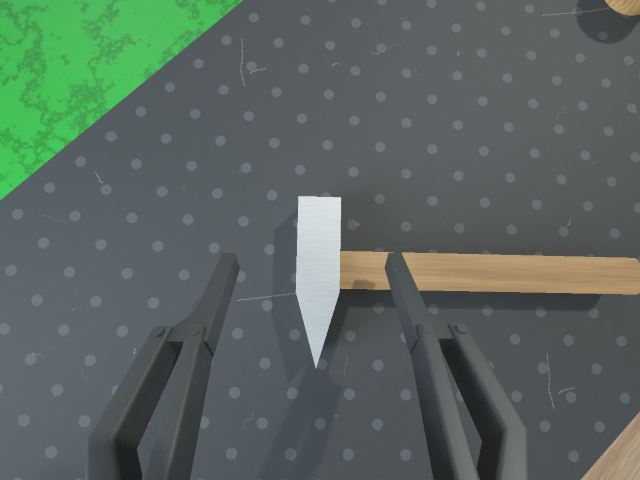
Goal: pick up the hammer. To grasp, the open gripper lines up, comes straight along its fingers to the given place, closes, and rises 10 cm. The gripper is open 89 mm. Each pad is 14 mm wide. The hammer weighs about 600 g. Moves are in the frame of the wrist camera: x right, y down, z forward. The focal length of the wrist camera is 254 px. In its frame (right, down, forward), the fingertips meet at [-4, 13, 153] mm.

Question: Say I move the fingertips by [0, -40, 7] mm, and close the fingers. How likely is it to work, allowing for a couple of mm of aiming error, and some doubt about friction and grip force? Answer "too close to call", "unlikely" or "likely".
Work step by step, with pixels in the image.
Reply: Open fingertips: [242, 195] and [384, 196]
Their height above the table: 37 mm
Way in: clear.
Between the pads: nothing. They close 5 mm to the side of it.
Answer: unlikely

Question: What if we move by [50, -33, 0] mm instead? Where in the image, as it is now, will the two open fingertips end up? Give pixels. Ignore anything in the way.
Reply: [321, 205] and [468, 206]

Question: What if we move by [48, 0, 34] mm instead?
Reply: [318, 257] and [438, 257]

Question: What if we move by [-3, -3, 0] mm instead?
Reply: [232, 256] and [380, 256]

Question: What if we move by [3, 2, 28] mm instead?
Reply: [255, 260] and [380, 260]
